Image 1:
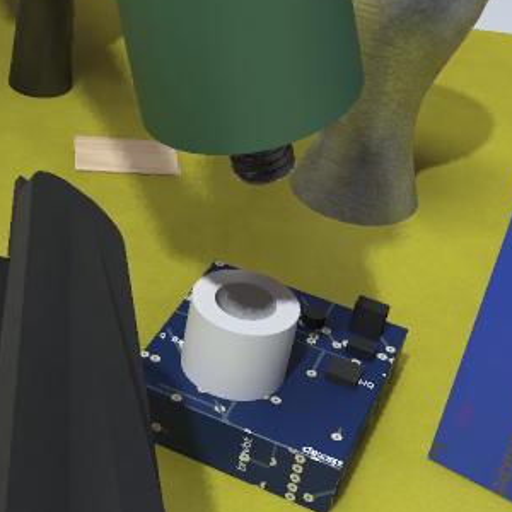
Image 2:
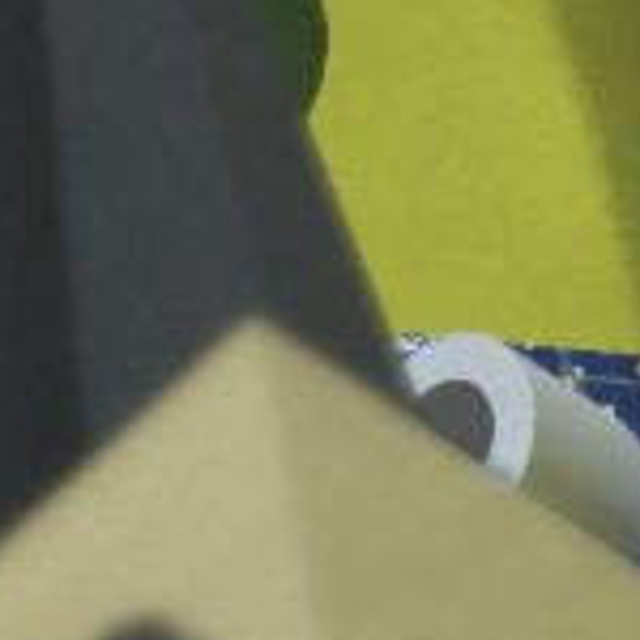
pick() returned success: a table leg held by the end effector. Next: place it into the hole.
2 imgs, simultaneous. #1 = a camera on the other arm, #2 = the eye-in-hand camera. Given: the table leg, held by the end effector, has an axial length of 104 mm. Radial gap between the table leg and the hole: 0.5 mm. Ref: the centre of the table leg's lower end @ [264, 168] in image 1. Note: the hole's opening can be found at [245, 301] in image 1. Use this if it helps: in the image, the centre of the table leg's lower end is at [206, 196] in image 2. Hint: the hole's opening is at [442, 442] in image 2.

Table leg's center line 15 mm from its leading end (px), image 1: [248, 86]
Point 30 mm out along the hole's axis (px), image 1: [276, 154]
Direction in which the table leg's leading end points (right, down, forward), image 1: [0.25, 0.79, 0.57]
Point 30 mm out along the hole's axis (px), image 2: [187, 281]
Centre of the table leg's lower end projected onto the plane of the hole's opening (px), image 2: [462, 362]
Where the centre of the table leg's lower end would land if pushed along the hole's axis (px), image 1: [233, 322]
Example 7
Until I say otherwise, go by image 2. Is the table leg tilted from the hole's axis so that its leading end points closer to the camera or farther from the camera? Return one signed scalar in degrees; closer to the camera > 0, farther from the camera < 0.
-12
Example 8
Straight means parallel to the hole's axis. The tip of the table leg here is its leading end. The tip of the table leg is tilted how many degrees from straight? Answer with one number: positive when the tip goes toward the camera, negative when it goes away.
-12°
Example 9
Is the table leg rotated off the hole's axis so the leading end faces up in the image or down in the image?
Down
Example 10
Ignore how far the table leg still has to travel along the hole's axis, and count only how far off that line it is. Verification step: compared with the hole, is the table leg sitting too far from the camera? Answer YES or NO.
YES
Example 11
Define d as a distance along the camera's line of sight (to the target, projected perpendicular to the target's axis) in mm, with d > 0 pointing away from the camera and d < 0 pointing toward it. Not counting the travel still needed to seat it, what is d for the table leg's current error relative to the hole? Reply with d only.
2.5
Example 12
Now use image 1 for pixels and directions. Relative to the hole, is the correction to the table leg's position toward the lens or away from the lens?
Away from the lens
